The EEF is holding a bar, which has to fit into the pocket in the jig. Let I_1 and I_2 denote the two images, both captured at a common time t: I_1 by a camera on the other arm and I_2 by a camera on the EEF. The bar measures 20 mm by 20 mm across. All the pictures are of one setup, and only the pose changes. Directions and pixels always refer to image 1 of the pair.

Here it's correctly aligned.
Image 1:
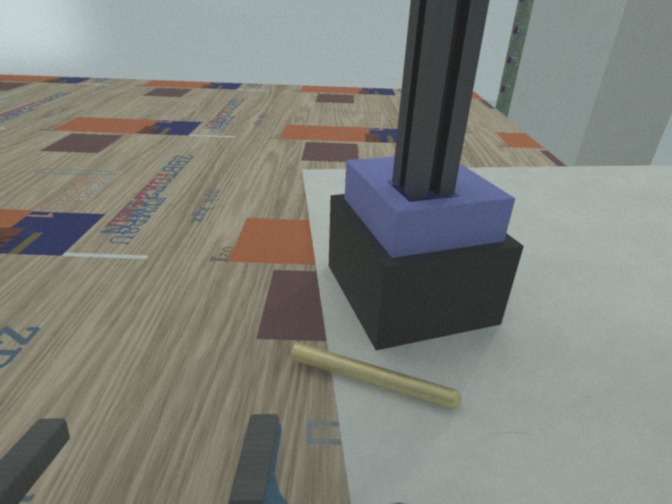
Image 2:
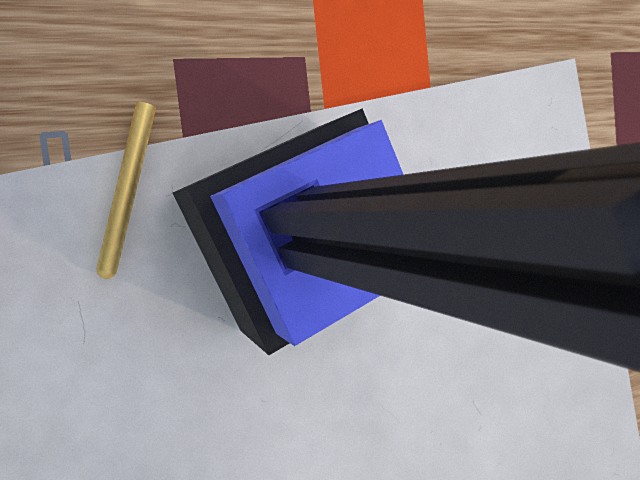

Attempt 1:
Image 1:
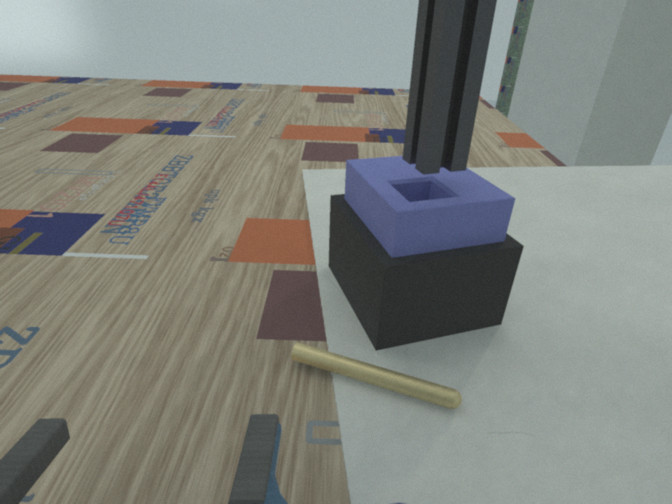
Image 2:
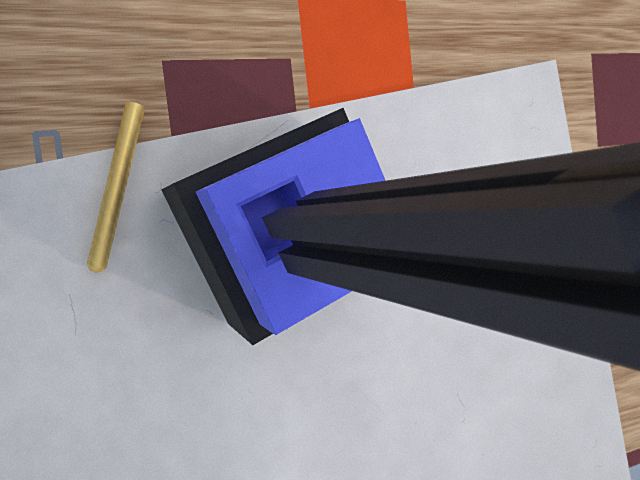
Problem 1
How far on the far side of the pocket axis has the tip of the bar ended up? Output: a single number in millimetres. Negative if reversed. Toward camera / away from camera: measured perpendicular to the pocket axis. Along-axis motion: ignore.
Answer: 3.8
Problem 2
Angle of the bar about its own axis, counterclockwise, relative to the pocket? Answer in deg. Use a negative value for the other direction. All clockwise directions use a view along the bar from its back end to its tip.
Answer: 0
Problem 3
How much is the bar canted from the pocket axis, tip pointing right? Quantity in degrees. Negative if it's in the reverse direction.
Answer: 0
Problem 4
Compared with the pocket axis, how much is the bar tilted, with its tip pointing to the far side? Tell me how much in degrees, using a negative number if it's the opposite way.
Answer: 0
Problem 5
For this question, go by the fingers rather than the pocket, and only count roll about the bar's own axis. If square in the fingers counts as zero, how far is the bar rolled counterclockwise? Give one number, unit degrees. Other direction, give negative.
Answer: 0
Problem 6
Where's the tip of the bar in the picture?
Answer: [433, 164]
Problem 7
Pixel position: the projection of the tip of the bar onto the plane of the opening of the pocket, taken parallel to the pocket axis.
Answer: [430, 185]
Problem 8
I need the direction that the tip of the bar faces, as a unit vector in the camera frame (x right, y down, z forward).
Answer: [-0.02, 0.86, 0.51]

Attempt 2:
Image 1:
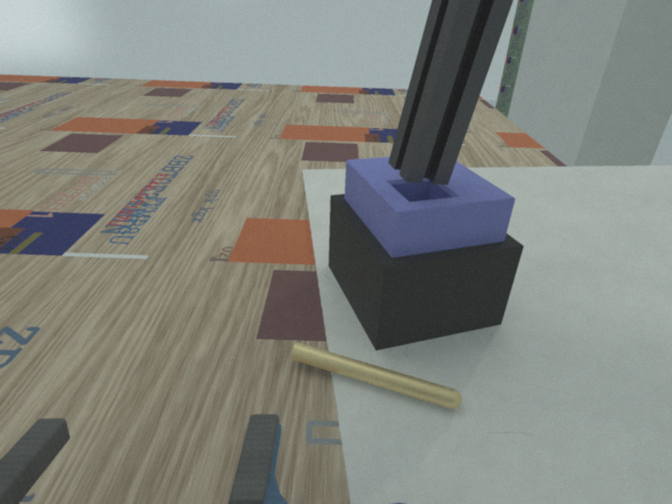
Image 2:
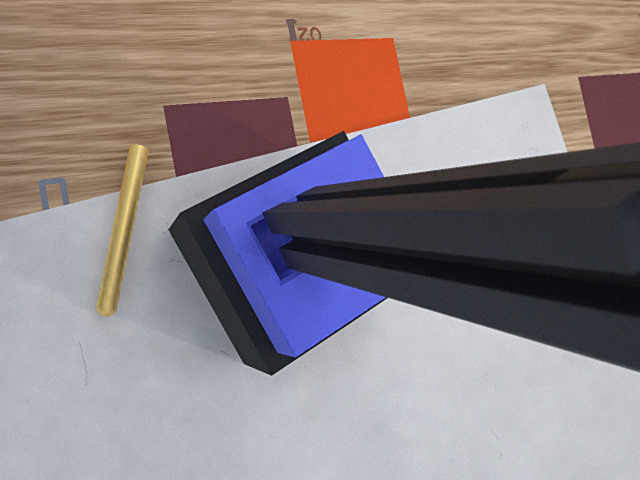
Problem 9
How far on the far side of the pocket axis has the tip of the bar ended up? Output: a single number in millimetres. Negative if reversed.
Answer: 1.1
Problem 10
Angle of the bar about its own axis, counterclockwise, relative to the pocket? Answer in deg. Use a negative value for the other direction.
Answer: -2
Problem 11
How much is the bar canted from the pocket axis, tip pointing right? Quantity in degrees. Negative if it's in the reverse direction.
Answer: -9
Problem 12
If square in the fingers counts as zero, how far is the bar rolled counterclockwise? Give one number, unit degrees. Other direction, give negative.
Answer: 0
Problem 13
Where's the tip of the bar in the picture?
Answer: [417, 173]
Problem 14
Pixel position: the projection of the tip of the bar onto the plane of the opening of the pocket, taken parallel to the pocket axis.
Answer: [415, 186]
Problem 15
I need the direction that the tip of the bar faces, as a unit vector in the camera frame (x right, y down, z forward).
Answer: [-0.19, 0.83, 0.52]

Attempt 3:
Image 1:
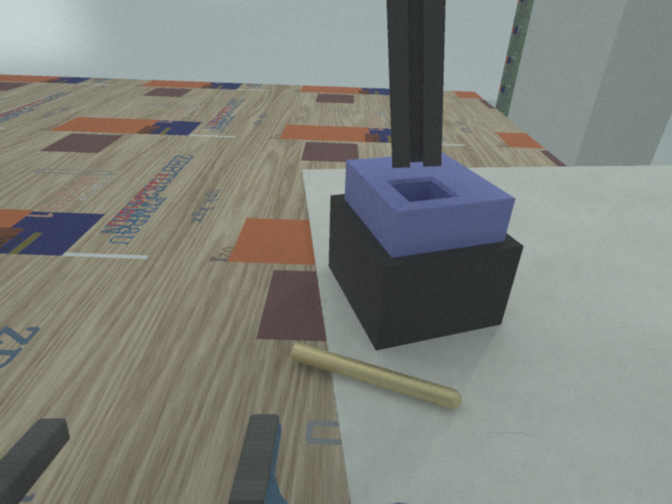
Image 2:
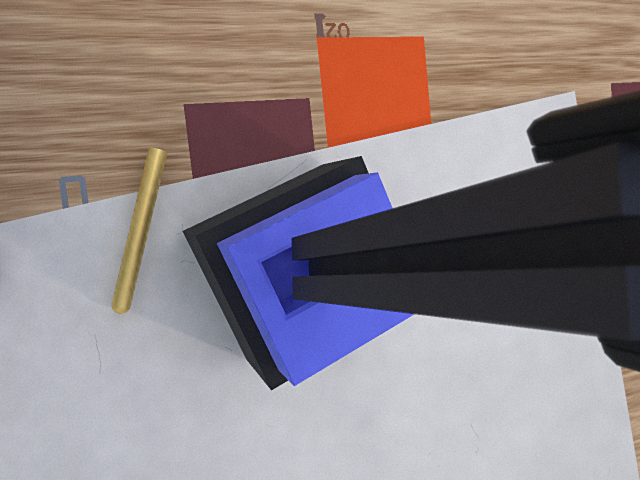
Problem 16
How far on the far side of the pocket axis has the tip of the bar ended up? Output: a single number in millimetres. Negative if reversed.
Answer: 2.9
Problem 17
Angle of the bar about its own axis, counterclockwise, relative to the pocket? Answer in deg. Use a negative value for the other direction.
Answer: -26
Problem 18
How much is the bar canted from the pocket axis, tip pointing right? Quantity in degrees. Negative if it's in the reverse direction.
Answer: 7
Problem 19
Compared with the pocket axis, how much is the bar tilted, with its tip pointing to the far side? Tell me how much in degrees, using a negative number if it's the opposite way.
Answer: 2
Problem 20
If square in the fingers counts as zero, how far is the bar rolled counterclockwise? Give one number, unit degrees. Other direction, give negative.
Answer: -26
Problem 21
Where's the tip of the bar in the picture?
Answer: [416, 158]
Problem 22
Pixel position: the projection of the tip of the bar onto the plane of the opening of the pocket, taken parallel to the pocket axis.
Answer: [413, 184]
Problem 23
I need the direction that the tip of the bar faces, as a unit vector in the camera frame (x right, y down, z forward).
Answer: [0.10, 0.85, 0.52]

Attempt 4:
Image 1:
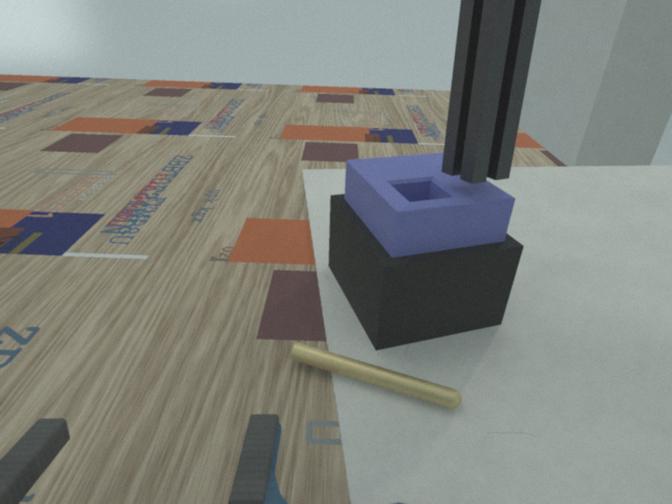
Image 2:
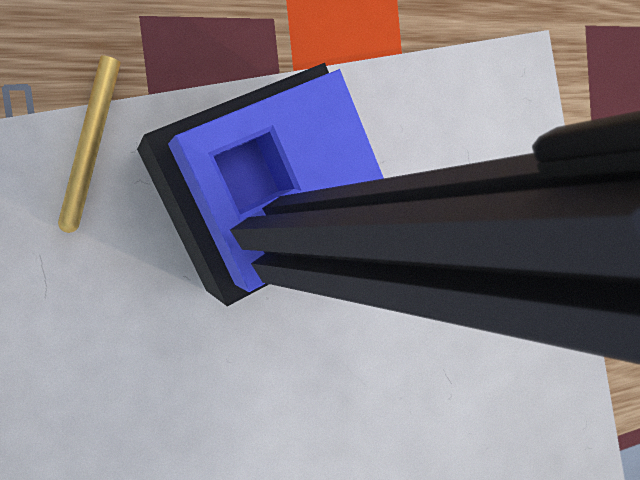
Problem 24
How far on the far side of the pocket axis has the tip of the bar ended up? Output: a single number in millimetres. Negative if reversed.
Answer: 6.3
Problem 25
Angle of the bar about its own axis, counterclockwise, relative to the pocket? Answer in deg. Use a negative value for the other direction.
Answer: 7
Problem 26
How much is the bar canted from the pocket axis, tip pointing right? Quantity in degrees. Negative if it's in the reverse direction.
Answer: 3
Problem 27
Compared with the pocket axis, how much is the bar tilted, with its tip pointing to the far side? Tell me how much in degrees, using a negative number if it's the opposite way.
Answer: -5
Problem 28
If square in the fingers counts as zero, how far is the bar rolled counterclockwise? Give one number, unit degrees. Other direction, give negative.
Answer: 7
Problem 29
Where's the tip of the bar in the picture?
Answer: [474, 175]
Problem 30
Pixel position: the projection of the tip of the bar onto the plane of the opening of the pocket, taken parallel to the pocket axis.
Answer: [471, 189]
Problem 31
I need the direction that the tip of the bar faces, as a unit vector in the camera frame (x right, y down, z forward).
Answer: [-0.01, 0.90, 0.43]

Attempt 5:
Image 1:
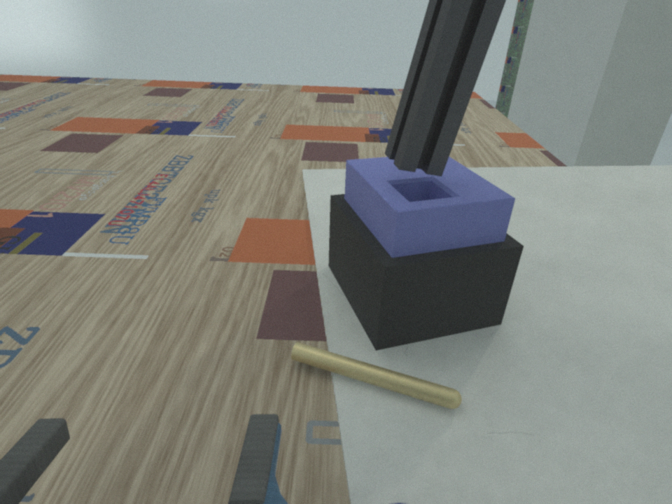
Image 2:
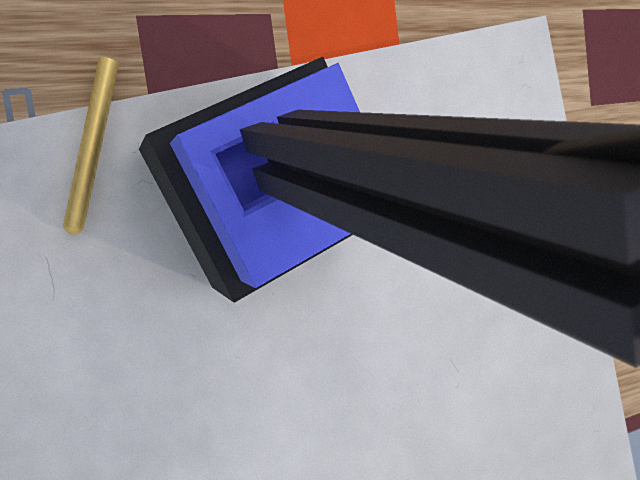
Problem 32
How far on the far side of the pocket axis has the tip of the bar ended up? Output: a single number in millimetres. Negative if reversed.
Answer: 3.8
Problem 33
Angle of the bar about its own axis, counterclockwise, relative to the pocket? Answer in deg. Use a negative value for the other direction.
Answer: -6
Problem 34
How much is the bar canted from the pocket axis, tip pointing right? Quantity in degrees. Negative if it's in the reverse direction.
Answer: -11
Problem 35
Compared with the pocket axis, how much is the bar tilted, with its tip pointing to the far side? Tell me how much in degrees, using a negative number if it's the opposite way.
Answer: -4
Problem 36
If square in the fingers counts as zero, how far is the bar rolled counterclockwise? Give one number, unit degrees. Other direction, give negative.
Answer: -4
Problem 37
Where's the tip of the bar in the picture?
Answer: [412, 164]
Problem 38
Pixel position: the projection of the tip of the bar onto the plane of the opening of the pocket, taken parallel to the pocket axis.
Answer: [409, 183]
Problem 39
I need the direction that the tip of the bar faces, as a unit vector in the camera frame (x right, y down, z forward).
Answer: [-0.23, 0.85, 0.47]
